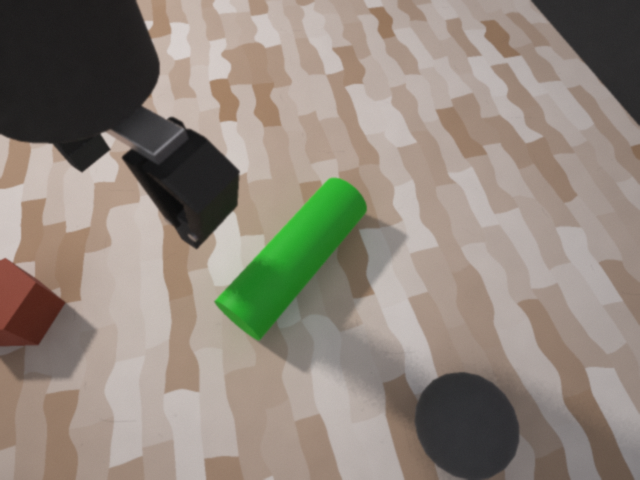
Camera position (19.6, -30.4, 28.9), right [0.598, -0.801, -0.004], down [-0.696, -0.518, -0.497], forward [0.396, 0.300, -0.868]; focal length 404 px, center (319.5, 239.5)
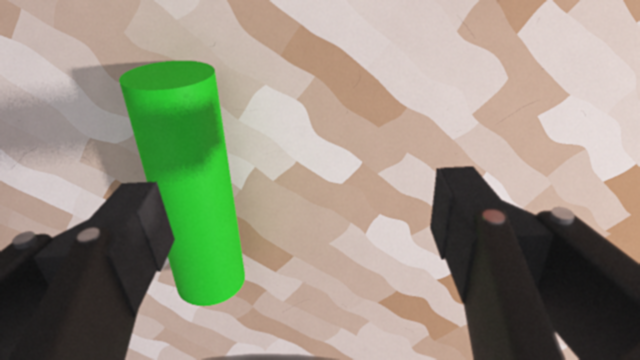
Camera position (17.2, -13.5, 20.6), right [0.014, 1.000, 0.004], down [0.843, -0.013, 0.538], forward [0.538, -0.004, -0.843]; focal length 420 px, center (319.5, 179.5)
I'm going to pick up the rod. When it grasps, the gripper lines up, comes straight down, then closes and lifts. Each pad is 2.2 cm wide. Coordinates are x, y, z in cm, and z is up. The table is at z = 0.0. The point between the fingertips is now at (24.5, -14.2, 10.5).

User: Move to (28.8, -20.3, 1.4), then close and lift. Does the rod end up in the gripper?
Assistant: Yes.

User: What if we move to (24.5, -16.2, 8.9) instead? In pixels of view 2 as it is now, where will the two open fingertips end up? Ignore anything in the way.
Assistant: (121, 182) and (359, 171)

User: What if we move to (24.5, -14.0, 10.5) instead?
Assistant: (175, 211) and (441, 199)

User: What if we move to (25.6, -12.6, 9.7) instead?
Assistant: (229, 222) and (471, 211)

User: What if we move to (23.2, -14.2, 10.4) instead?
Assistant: (158, 169) and (437, 155)
